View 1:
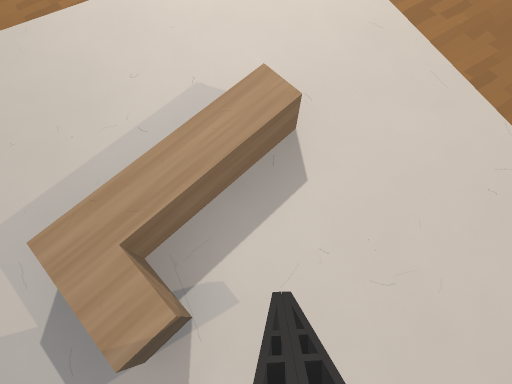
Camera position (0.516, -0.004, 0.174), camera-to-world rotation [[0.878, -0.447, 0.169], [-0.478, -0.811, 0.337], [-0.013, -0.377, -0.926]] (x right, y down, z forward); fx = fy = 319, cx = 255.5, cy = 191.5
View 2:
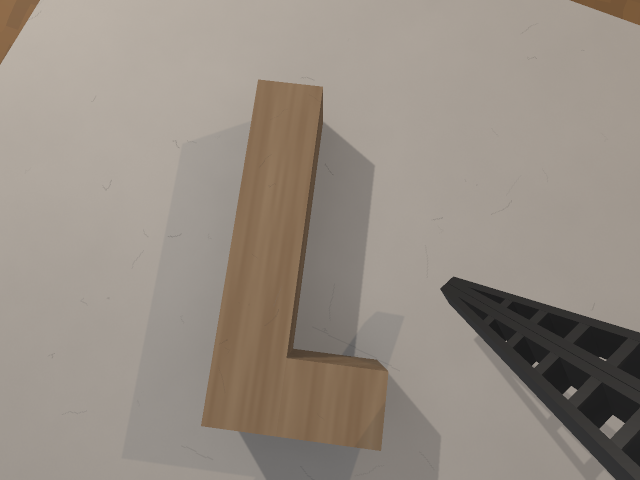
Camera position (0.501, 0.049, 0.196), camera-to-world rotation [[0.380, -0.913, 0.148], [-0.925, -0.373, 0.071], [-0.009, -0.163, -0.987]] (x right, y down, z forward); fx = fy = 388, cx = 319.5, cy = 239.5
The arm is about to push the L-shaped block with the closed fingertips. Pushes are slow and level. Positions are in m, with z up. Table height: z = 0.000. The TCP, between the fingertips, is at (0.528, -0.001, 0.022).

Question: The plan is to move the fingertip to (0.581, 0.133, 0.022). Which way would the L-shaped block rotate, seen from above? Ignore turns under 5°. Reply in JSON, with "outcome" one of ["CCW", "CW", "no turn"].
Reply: {"outcome": "CCW"}
